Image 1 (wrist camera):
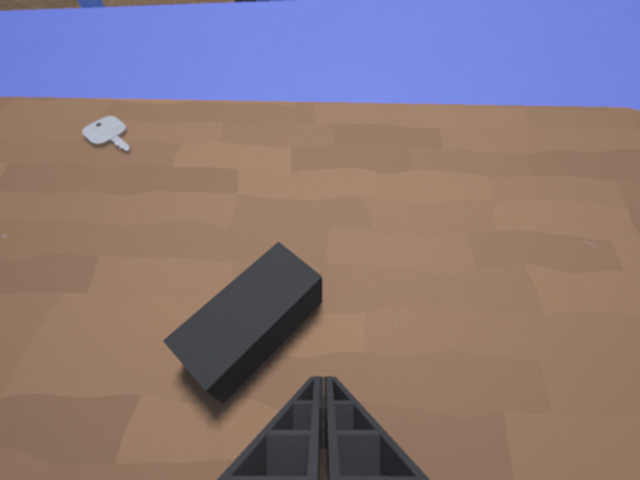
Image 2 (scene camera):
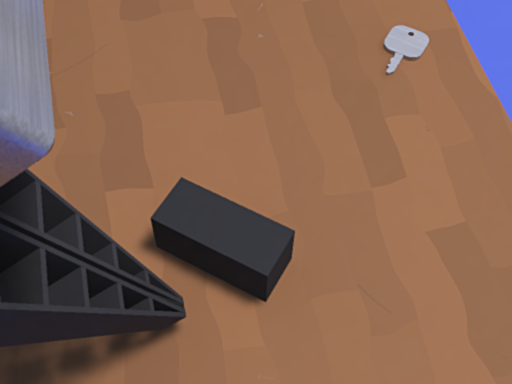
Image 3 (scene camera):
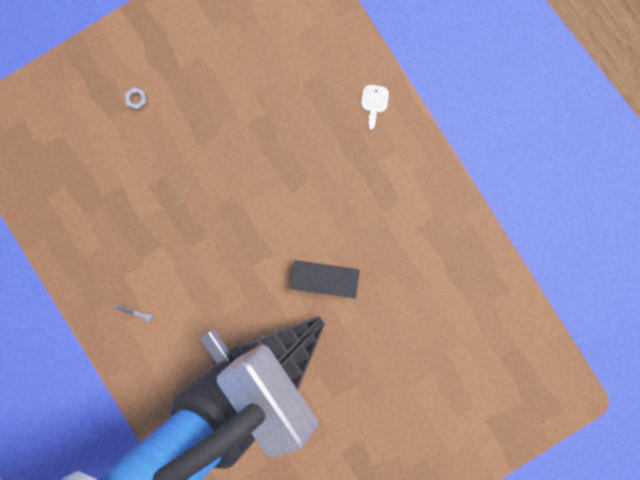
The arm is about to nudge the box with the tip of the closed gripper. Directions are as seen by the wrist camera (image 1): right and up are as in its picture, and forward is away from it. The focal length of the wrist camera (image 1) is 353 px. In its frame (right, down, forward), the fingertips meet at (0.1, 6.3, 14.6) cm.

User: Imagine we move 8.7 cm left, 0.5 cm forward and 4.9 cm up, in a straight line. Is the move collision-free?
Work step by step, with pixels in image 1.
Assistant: Path of the gripper's tip: (323, 393) to (119, 273)
Height above the table: 1.1 cm to 3.5 cm
After 2.5 cm, a finger hits the box at (258, 345).
Answer: No

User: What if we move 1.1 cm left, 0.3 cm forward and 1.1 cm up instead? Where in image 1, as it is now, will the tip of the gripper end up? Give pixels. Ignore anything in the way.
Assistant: (297, 363)

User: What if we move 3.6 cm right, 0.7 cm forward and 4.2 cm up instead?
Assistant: (405, 289)

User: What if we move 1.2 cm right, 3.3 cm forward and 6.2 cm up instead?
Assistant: (347, 242)

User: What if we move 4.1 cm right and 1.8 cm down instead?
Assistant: (421, 437)
